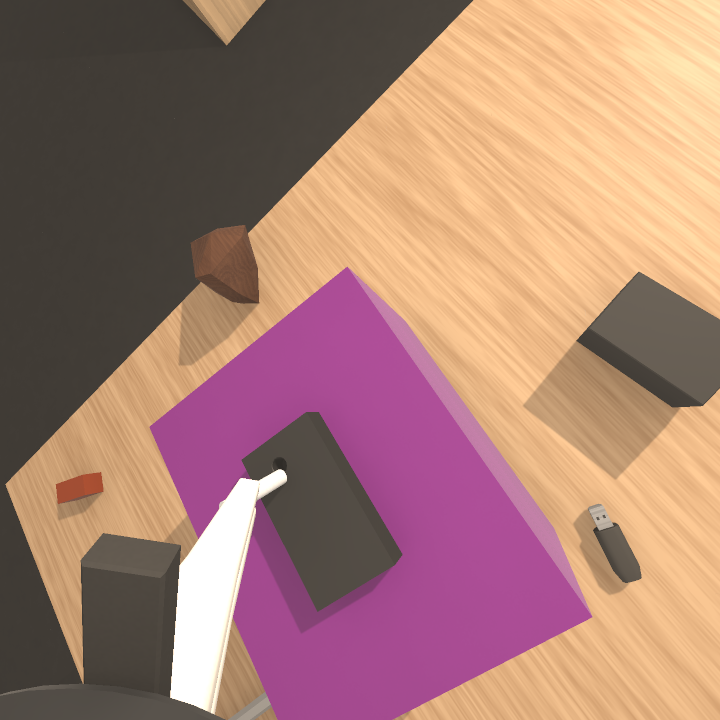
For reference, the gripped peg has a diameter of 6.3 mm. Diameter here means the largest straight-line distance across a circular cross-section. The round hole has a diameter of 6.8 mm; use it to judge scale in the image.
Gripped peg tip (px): (281, 476)
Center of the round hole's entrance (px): (279, 465)
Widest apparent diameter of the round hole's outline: 17 px
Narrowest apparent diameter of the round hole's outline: 14 px
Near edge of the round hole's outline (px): (286, 463)
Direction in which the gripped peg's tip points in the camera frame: [0.52, -0.17, 0.84]
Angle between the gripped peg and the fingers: 32 degrees
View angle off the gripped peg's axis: 49 degrees
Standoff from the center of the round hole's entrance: 1 mm
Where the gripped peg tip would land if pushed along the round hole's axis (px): (282, 476)
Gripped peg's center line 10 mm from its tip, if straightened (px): (268, 480)
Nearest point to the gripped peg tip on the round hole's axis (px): (277, 466)
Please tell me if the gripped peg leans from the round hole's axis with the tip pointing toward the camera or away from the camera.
Toward
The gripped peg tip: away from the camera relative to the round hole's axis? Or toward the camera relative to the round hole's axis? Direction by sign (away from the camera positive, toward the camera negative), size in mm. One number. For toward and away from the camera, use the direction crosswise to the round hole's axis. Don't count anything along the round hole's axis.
-1
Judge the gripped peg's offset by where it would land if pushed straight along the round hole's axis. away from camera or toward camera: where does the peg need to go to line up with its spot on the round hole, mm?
away from camera, 1 mm
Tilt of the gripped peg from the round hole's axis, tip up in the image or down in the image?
Up
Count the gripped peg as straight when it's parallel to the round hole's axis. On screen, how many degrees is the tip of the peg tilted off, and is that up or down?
12°, up
